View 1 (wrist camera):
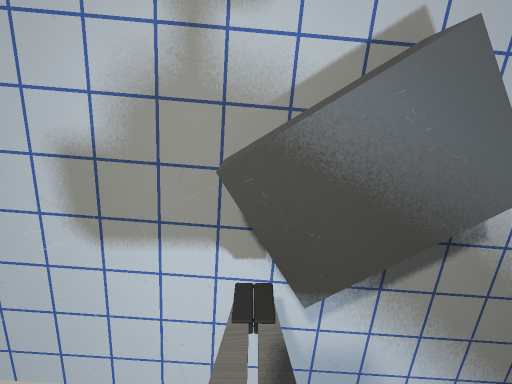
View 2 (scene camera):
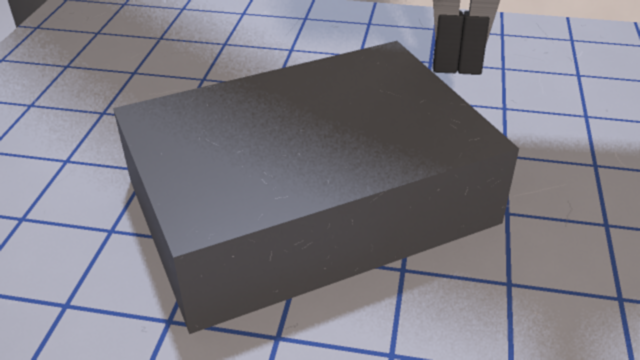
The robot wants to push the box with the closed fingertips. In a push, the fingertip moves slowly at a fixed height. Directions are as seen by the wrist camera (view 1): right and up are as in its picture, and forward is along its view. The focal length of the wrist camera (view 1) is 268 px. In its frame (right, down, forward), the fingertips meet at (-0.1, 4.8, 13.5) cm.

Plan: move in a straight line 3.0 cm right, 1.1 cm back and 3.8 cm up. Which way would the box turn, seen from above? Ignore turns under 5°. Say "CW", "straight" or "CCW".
straight
